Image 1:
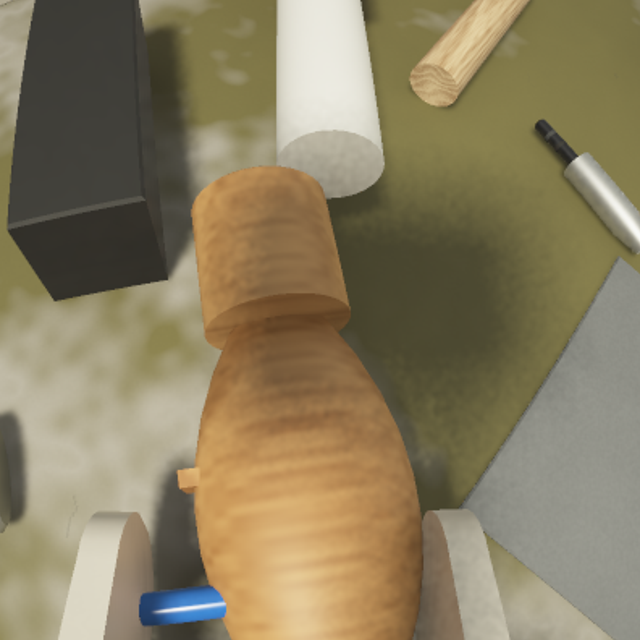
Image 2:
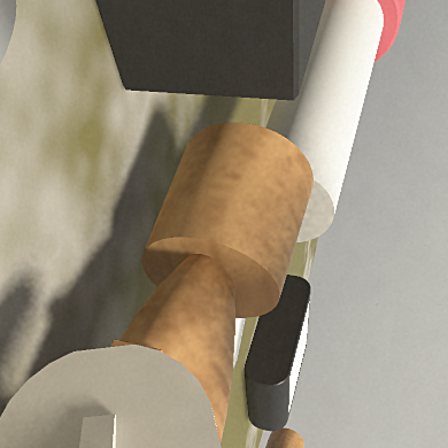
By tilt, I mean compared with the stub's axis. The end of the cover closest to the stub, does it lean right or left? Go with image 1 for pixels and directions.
It leans left.

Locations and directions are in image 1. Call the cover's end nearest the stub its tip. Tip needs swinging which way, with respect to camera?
Away from the camera.

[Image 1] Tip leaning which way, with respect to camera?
Toward the camera.

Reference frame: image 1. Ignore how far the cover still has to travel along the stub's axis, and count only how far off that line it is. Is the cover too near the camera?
No

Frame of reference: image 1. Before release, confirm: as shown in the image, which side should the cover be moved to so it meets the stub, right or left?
Right

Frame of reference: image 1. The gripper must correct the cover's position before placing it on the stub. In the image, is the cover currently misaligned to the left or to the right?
To the left

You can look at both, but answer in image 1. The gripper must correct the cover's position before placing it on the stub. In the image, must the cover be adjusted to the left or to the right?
To the right
